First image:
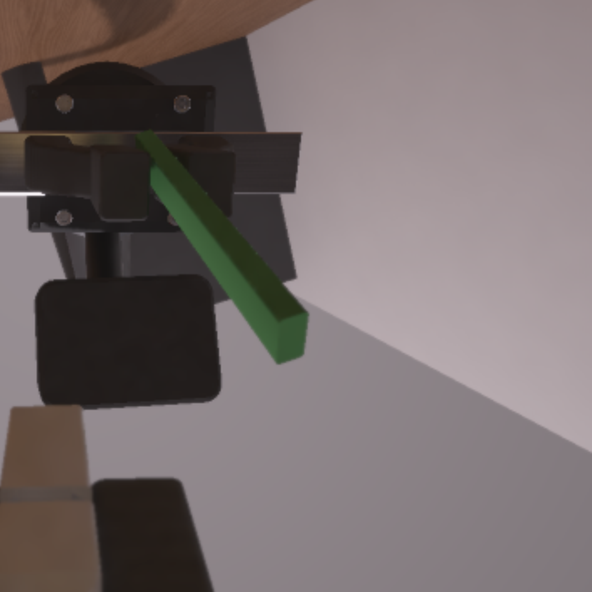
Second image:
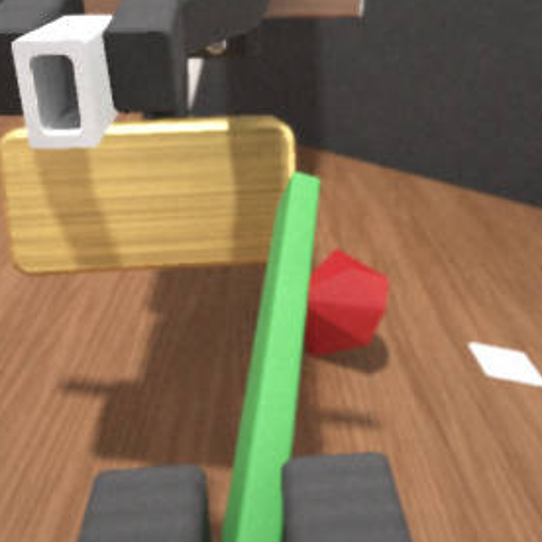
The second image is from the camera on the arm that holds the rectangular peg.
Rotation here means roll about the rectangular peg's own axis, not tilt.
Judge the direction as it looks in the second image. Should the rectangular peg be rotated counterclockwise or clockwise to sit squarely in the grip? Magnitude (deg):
counterclockwise, 14°

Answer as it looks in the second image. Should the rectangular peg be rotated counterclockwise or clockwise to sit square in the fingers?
counterclockwise

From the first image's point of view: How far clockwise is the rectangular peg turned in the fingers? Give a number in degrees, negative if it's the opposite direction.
-14
